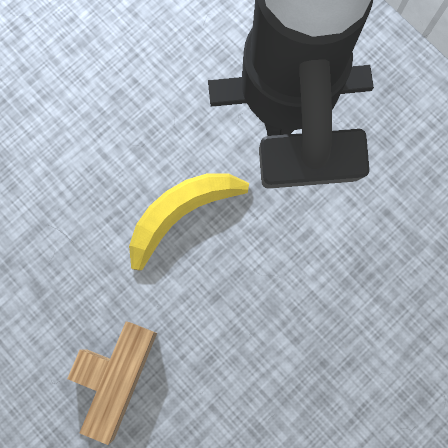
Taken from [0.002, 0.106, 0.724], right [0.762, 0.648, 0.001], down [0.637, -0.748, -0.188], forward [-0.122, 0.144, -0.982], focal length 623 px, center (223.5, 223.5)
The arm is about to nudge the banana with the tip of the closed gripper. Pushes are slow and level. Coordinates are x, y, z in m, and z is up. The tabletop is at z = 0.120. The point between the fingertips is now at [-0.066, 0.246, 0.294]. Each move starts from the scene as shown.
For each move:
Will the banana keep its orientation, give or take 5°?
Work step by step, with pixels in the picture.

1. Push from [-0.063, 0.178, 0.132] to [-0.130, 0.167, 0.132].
Center of mass: [179, 208]
Path: [221, 240] to [161, 205]
Looking along the push, its line passes 0.006 m left of the center of mass.
Pushing on the left turns it clockwise.
Answer: No

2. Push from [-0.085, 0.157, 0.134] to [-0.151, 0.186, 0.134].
Center of mass: [179, 208]
Path: [189, 242] to [158, 177]
Looking along the push, its line passes 0.005 m left of the center of mass.
Pushing on the left turns it clockwise.
Answer: No
